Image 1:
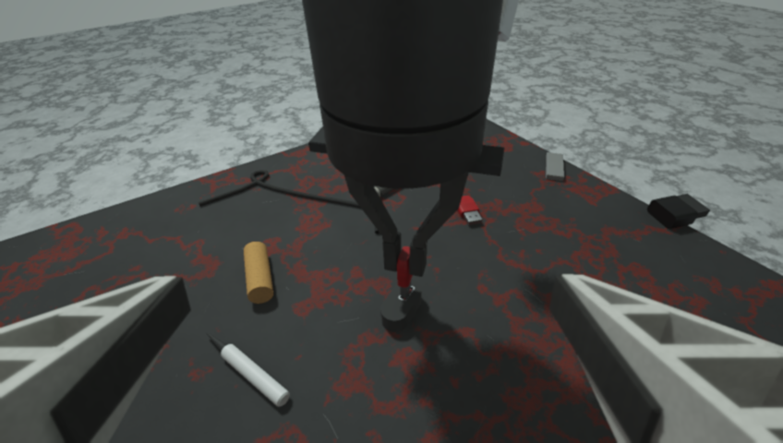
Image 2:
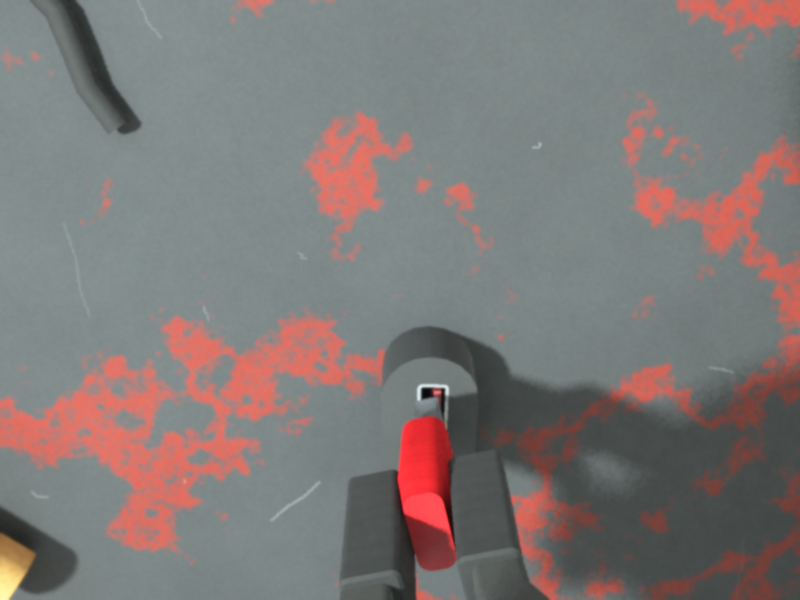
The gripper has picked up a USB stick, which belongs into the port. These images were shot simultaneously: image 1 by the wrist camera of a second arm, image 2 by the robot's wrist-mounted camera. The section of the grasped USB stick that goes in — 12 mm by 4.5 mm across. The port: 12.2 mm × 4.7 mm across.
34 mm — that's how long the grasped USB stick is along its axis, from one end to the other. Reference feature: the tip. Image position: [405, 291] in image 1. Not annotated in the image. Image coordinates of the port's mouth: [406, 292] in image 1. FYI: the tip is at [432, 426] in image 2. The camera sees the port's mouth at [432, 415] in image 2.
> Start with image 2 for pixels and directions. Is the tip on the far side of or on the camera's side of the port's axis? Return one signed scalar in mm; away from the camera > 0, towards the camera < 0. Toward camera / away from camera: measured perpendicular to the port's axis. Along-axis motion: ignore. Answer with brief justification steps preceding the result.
Image 2: tip at [432, 426], port at [432, 415]
Image 1: tip at [405, 291], port at [406, 292]
Let g be the gap along the axis, d the offset away from image 2's camera, and s the offset to the right in image 2
s ≈ -0.1 mm
In image 2 it looks 2.2 mm out along the axis: 0.53 g + 0.85 d = 2.2
In image 1 it looks 0.8 mm out along the axis: 0.62 g - 0.72 d - 0.32 s = 0.8
Solving: g = 2.5 mm, d = 1.1 mm
Answer: 1.1

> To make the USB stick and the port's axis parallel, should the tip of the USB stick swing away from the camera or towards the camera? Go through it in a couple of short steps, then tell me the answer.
If it were straight, the USB stick would be seen about 33° from end-on
It's seen about 28° from end-on
Its back end leans 33 - 28 = 5° towards the camera, so its tip points away from the camera
Answer: towards

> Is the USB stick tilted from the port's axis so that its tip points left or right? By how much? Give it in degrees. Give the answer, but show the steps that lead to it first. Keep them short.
Tip at [432, 426]
30 mm back along its center line: [430, 518]
If it were straight, that would be at [439, 531]
The difference has a component of 8.3 px left
At about 6.44 px/mm, that's 8.3 / 6.44 = 1.3 mm
Its back end leans asin(1.3 / 30) = 2° that way, so its tip points right
Answer: 2 degrees right

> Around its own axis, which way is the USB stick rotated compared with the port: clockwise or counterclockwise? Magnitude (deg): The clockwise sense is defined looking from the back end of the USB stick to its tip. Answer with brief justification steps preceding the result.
Across its tip, its midline runs from [420, 428] to [444, 424]
Matched to the port, that would run from [420, 426] to [444, 427]
So it's rolled about 14° counterclockwise
Answer: 14 degrees counterclockwise
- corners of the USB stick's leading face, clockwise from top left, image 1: [404, 284], [411, 285], [406, 298], [400, 297]
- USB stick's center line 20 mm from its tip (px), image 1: [405, 269]
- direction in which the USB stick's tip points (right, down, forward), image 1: [0.03, 0.81, 0.58]
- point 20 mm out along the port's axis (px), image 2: [436, 478]
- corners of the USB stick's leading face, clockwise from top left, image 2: [413, 400], [437, 396], [451, 452], [427, 456]
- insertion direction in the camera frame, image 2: [-0.01, -0.41, 0.91]
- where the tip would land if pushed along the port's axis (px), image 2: [432, 419]
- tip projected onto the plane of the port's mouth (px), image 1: [405, 293]

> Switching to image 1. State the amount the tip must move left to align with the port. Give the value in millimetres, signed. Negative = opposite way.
-0.5

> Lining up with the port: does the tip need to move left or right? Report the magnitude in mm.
0.5 mm right
